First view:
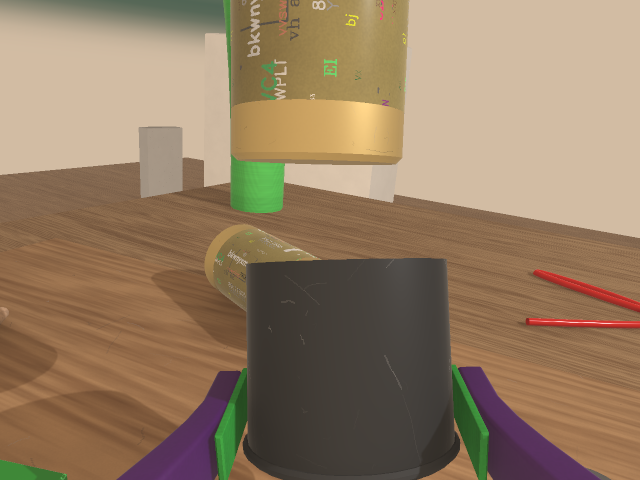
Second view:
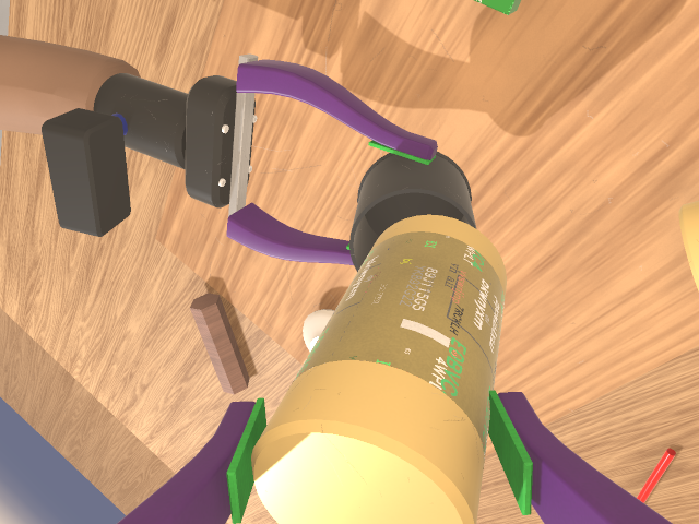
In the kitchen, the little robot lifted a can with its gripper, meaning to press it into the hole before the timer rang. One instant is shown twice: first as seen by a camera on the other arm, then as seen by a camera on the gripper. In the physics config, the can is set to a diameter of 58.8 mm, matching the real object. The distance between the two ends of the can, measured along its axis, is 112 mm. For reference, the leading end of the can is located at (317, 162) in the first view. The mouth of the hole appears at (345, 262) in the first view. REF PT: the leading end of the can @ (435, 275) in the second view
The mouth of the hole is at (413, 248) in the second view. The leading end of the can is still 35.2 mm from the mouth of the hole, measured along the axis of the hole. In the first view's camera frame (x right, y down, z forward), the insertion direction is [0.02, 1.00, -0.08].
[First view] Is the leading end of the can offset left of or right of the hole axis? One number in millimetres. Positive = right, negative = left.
-9
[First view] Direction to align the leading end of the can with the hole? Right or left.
Right
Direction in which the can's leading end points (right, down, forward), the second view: [0.30, -0.50, 0.81]
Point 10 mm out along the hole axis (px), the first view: (344, 231)
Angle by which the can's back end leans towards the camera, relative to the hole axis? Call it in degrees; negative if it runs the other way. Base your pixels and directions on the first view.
12
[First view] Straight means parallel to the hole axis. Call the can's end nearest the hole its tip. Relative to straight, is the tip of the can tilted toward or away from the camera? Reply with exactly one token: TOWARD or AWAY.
AWAY
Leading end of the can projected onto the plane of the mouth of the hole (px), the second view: (433, 236)
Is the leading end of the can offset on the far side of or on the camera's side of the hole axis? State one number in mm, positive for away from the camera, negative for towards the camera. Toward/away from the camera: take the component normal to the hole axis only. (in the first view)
8
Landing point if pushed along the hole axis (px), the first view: (319, 263)
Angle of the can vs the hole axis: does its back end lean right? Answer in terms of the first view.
Yes
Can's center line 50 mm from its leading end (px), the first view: (320, 11)
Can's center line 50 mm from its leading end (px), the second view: (409, 350)
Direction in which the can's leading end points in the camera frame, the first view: [-0.02, 0.99, 0.13]
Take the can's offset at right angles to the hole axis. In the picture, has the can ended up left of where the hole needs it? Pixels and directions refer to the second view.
No
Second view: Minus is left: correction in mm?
-10 mm
